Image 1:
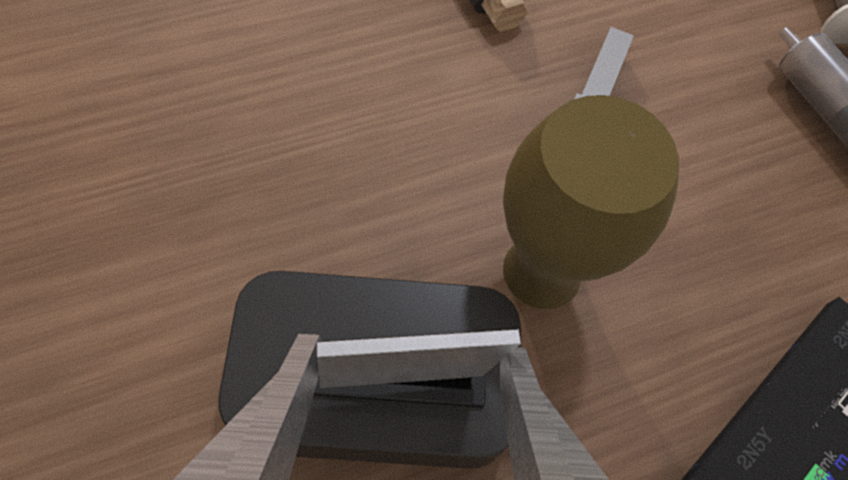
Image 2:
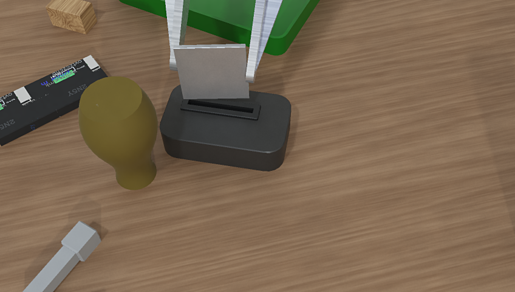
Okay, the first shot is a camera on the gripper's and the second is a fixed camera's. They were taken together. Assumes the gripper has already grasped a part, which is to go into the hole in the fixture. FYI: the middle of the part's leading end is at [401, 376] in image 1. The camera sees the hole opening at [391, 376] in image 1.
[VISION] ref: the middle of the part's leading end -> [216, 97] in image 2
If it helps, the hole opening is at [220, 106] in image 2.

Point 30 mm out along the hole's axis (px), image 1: [395, 344]
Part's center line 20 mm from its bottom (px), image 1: [409, 362]
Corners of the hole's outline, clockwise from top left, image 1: [312, 363], [471, 375], [471, 389], [310, 378]
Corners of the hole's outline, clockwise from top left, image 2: [188, 99], [253, 108], [252, 113], [187, 104]
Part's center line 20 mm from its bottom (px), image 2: [213, 74]
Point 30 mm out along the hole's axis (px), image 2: [217, 75]
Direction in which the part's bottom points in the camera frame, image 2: [0.05, 0.66, 0.75]
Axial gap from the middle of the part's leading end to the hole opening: 7.0 mm
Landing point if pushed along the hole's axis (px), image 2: [217, 104]
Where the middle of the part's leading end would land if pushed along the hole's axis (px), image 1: [400, 382]

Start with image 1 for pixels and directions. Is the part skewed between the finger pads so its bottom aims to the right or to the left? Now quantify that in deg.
5.4° left

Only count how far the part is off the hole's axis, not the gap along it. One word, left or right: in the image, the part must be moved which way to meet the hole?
left

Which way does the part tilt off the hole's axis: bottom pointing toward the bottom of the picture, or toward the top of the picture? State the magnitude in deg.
5.3° up

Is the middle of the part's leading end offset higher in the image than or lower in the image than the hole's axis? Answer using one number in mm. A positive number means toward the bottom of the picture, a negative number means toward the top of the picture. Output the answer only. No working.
1.7

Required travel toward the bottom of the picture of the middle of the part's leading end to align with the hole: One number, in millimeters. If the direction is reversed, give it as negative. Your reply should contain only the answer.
-1.7

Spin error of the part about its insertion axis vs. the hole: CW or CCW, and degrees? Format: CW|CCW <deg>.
CCW 9.0

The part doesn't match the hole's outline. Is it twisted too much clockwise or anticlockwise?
anticlockwise

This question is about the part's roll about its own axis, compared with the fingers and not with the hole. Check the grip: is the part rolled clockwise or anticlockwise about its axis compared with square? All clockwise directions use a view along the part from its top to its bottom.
Anticlockwise

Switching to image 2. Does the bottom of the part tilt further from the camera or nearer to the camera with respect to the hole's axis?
Nearer

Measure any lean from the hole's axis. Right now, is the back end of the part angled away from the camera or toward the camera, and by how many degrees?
Away from the camera, 5.8 degrees
